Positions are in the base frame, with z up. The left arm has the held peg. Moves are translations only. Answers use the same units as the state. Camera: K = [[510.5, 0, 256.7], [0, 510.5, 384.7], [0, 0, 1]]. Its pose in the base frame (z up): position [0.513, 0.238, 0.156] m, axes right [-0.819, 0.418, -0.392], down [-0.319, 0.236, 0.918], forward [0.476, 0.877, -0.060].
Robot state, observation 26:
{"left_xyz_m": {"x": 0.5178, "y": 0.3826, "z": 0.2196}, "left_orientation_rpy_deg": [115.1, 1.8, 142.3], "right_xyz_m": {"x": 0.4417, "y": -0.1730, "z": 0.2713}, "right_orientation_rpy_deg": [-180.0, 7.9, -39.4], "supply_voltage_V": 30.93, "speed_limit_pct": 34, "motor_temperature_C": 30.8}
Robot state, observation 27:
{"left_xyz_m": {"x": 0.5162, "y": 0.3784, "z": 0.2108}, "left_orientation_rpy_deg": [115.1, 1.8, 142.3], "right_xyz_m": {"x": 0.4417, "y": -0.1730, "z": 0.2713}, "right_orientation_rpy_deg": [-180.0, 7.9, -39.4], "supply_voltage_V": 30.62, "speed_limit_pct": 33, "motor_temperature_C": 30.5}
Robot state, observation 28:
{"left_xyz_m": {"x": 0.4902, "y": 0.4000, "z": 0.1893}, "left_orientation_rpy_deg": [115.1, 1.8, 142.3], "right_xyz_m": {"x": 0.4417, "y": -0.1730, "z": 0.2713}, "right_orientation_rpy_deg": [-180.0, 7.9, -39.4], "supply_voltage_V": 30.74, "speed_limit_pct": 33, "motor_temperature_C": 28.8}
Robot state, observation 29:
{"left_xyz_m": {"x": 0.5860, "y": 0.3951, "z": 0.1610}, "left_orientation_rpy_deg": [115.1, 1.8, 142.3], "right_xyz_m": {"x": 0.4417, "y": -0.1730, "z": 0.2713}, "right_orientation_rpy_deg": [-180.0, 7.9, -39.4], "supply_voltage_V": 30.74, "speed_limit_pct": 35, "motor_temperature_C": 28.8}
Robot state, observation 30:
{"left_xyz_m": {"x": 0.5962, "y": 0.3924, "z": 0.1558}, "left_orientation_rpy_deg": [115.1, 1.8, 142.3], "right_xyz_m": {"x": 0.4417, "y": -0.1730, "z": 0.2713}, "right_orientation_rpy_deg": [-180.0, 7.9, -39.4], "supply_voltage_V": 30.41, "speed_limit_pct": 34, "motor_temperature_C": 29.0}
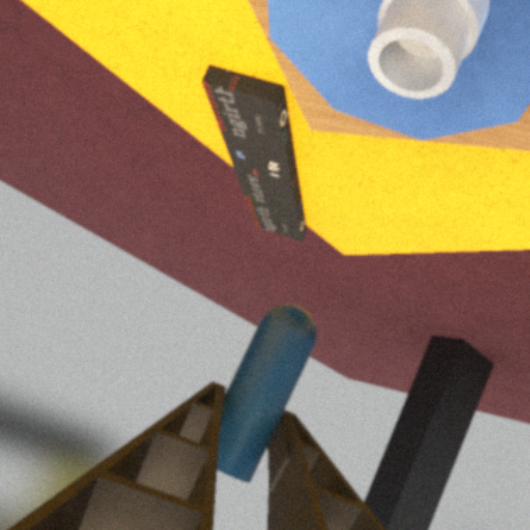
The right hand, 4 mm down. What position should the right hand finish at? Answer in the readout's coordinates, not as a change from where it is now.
{"x": 0.4417, "y": -0.1730, "z": 0.2673}
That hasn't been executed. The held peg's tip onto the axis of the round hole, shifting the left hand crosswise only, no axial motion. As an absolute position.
{"x": 0.5872, "y": 0.3800, "z": 0.1558}
